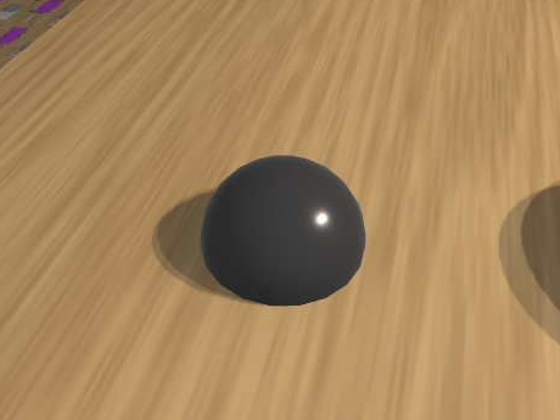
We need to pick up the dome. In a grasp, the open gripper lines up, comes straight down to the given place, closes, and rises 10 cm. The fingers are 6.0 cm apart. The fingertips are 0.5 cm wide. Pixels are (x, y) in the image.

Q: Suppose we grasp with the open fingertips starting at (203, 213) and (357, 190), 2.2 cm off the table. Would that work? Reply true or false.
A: false
